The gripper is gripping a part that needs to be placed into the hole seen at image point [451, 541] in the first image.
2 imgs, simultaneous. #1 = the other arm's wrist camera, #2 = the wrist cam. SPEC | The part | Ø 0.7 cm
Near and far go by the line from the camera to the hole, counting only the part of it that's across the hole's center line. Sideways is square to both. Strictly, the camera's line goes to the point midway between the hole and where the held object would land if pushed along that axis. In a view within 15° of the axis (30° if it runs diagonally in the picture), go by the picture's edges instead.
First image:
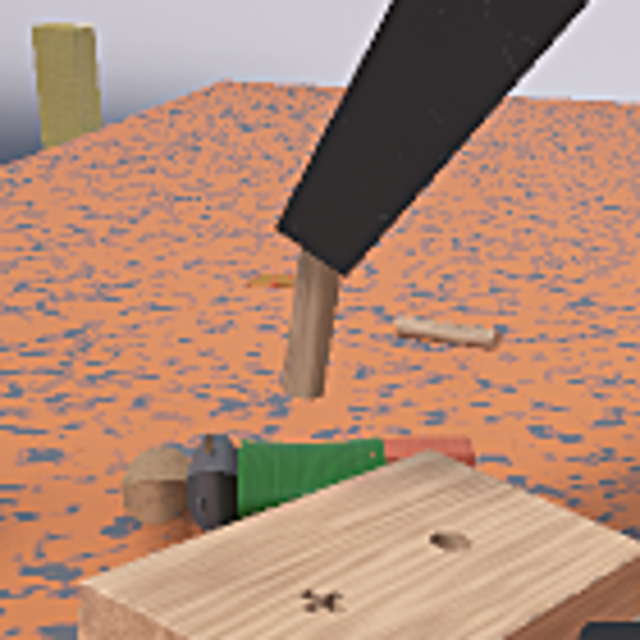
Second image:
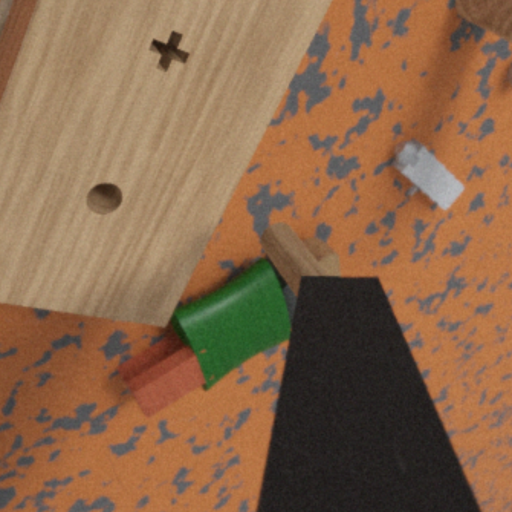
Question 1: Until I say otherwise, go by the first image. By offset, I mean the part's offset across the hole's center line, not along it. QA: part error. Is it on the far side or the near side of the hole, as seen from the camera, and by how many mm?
Far side, 7.1 mm

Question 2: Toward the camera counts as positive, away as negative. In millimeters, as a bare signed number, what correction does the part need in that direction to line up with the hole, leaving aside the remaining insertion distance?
7.1

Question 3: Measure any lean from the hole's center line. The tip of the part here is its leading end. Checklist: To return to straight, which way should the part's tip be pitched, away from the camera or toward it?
The tip should be pitched 2° toward the camera.

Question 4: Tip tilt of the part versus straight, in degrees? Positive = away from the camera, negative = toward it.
+2°

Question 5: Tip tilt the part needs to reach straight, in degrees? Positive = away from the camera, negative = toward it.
-2°

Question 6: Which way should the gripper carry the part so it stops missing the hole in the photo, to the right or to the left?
It should carry it to the right.

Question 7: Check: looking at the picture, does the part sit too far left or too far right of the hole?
Too far left

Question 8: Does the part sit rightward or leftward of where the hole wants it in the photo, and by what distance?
Leftward, 28.2 mm
